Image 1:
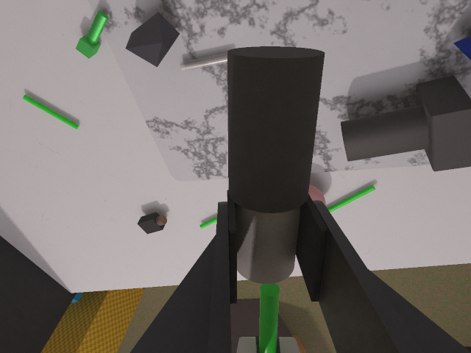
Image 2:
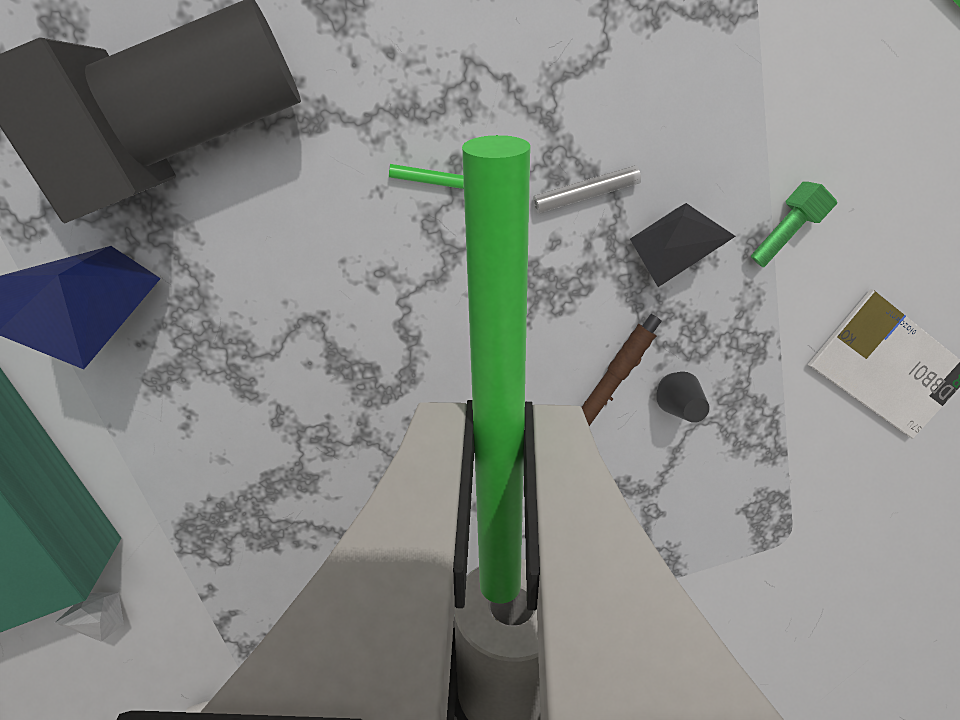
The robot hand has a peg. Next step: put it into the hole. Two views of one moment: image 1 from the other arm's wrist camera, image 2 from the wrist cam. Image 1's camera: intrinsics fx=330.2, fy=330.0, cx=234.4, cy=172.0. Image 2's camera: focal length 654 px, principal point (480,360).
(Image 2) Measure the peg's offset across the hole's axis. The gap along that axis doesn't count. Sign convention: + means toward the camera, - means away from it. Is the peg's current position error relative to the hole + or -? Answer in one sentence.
The error is +.

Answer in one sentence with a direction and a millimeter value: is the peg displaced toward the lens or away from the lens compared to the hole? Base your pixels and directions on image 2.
It is displaced 2.4 mm toward the lens.

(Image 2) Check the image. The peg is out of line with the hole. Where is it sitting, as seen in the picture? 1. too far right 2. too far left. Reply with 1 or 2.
2

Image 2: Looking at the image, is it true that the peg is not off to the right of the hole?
Yes
